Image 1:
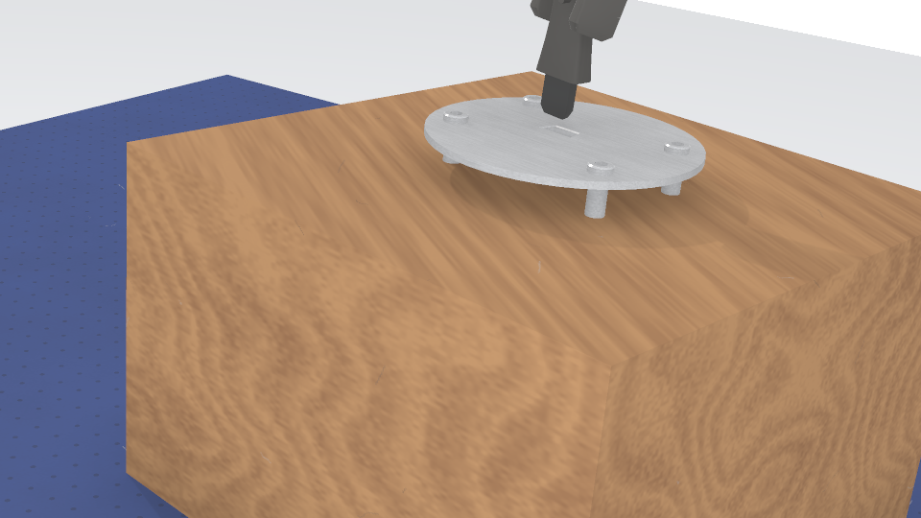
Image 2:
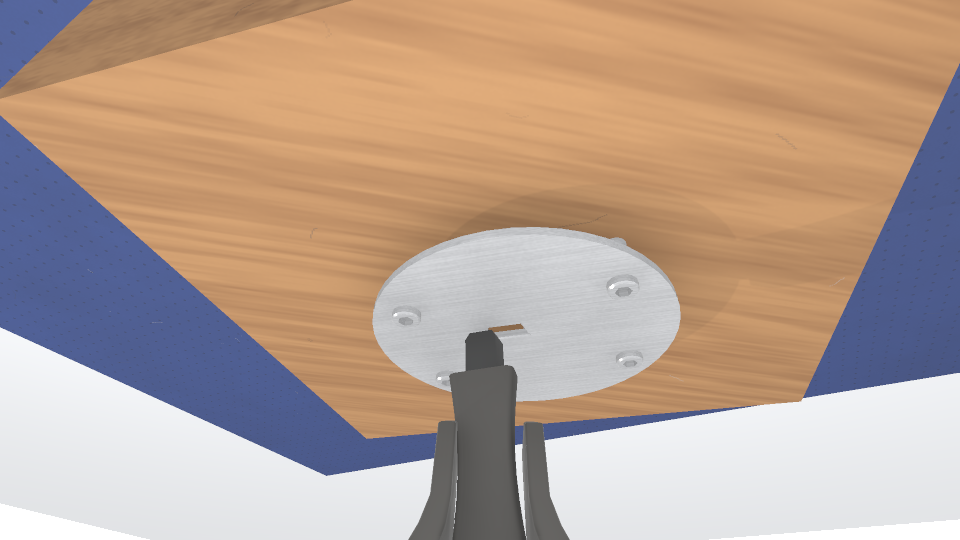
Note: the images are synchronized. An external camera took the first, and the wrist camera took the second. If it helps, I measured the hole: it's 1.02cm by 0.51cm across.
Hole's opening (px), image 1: (561, 130)
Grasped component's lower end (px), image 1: (556, 115)
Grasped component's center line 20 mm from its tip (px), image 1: (568, 43)
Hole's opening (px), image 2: (506, 332)
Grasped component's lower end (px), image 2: (482, 334)
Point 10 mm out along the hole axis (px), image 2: (507, 368)
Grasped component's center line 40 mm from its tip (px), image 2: (488, 513)
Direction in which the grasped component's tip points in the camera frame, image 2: [-0.03, -0.77, 0.64]
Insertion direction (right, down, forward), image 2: [0.02, -0.78, 0.63]
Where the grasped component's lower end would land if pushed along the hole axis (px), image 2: (482, 326)
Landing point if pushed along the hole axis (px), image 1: (555, 123)

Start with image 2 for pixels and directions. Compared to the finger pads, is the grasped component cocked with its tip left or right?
Left

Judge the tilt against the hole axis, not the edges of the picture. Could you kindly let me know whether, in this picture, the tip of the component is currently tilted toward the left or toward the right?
The tip is tilted toward the left.

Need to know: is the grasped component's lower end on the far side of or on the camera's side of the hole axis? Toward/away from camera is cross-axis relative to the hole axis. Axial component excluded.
Camera's side

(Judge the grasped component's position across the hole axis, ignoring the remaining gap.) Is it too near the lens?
Yes

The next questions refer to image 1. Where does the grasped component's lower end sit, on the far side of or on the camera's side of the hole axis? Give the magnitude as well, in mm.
Far side, 6.2 mm

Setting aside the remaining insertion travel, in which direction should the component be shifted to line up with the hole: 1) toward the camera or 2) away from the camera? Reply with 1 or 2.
1
